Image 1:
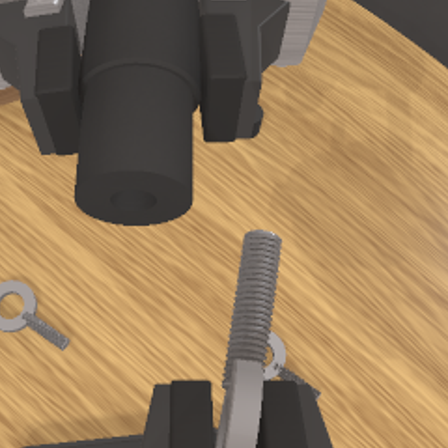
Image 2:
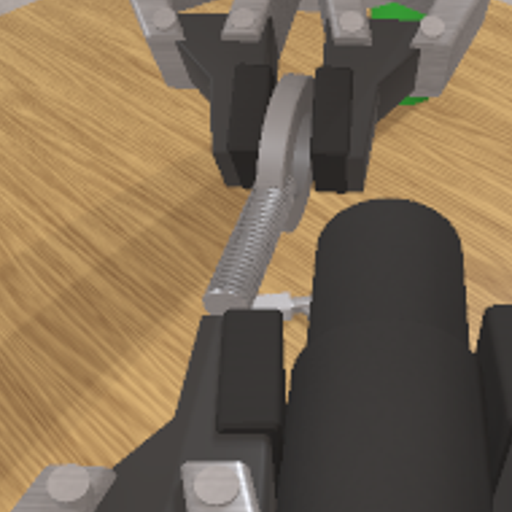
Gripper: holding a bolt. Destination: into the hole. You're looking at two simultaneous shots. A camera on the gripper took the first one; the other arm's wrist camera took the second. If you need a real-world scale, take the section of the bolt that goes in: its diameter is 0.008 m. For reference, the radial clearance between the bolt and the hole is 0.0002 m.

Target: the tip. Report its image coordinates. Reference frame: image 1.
(262, 238)
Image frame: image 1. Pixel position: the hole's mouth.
(133, 200)
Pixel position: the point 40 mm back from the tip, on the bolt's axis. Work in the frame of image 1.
(234, 435)
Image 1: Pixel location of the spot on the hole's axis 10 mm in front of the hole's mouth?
(131, 251)
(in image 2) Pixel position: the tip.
(225, 308)
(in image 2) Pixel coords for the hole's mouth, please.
(389, 254)
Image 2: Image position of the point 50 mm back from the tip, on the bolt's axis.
(301, 128)
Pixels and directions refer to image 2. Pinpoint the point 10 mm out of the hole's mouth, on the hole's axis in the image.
(389, 210)
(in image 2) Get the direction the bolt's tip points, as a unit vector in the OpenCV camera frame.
[-0.22, 0.71, -0.67]
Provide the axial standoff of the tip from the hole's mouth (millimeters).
1 mm
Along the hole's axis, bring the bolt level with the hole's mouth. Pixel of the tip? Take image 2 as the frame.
(224, 311)
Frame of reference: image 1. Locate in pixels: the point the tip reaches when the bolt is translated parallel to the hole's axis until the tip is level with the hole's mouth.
(262, 234)
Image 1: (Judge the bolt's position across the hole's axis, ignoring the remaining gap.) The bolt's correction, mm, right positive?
-24 mm
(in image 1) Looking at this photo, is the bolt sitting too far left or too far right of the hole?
It's sitting too far right.
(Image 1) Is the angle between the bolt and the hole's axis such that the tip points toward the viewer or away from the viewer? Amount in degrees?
away, 1°
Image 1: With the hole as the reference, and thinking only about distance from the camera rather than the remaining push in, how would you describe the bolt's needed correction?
Closer to the camera
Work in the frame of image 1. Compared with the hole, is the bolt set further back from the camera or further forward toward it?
Further back
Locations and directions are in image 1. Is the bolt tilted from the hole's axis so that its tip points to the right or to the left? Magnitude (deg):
right, 9°
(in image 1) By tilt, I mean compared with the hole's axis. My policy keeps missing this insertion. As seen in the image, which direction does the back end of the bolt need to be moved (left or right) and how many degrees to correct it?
Right, 9 degrees
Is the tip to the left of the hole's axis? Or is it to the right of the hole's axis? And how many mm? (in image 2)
left, 24 mm
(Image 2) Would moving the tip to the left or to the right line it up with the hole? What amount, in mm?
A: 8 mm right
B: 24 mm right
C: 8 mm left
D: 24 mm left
B
